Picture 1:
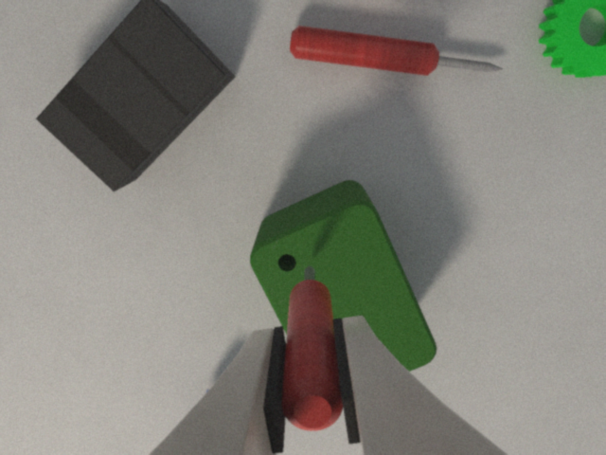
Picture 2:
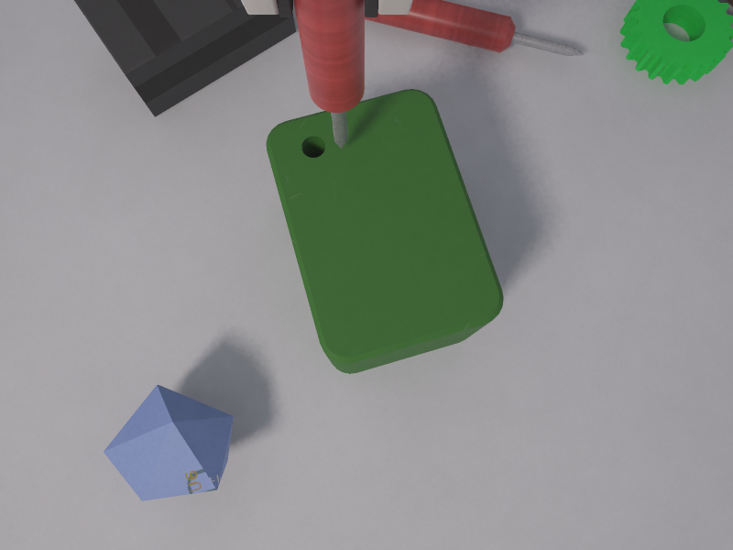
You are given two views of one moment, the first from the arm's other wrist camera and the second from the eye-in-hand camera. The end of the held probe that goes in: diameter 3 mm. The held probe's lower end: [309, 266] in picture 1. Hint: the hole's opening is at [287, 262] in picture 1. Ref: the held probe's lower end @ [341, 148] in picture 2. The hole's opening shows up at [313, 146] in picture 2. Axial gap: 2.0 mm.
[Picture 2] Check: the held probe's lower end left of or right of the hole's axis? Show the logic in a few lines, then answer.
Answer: Tip at [341, 148], hole at [313, 146]
Gap along the axis ≈ 2.0 mm
Pushed straight in, it lands at [342, 152]
Its miss has a component of 27.6 px right
Scale that way ≈ 4.5 px/mm
Offset = 27.6 / 4.5 = 6.1 mm
Final answer: right
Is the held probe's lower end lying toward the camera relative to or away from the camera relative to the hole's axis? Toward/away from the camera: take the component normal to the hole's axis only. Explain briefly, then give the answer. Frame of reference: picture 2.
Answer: Picture 2: tip at [341, 148], hole at [313, 146]
Picture 1: tip at [309, 266], hole at [287, 262]
Let g be the gap along the axis, d the offset away from picture 2's camera, and s the offset to the right in picture 2
s ≈ 6.1 mm
In picture 2 it looks -1.3 mm out along the axis: 0.46 g + 0.89 d - 0.05 s = -1.3
In picture 1 it looks 0.3 mm out along the axis: 0.33 g - 0.87 d - 0.37 s = 0.3
Solving: g = 2.0 mm, d = -2.2 mm
Final answer: toward
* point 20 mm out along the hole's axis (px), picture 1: [284, 289]
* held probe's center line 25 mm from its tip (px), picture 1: [310, 301]
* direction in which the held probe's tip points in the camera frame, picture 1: [0.01, -0.25, 0.97]
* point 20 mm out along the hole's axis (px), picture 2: [304, 97]
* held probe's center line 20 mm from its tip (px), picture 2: [337, 97]
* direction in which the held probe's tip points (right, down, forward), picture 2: [0.00, 0.22, 0.98]
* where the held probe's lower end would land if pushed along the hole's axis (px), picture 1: [309, 263]
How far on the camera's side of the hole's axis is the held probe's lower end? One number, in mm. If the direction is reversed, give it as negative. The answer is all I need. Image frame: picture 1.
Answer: 0.0
